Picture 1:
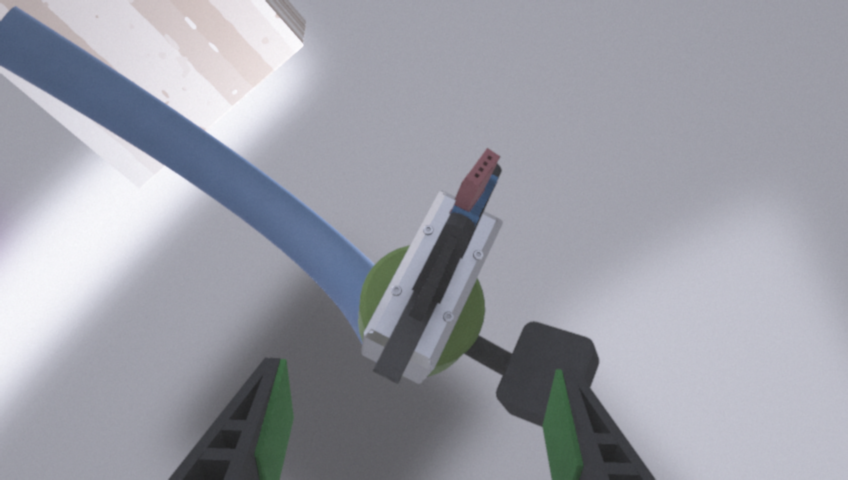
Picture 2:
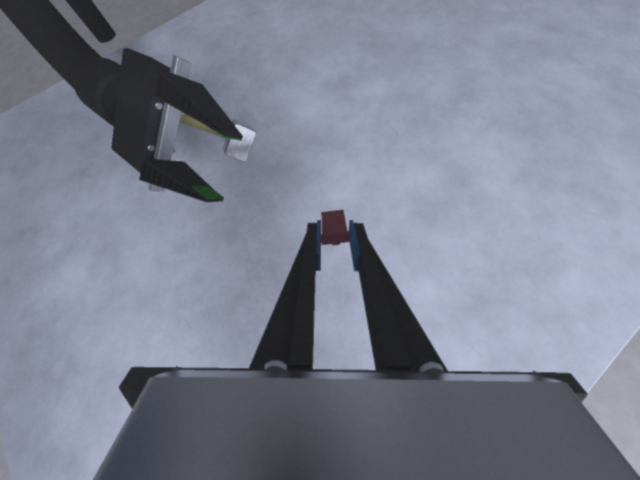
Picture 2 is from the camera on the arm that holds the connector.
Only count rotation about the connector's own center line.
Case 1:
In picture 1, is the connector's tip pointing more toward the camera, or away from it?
toward
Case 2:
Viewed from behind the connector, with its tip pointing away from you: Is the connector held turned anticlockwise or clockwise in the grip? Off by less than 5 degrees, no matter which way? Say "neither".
anticlockwise
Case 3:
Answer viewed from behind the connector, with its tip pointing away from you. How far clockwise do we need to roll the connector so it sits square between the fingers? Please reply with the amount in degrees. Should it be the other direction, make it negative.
8
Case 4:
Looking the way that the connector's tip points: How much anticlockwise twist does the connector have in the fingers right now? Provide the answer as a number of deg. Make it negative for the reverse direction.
8
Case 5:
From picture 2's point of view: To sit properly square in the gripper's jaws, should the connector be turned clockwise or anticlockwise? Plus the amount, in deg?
clockwise, 8 degrees
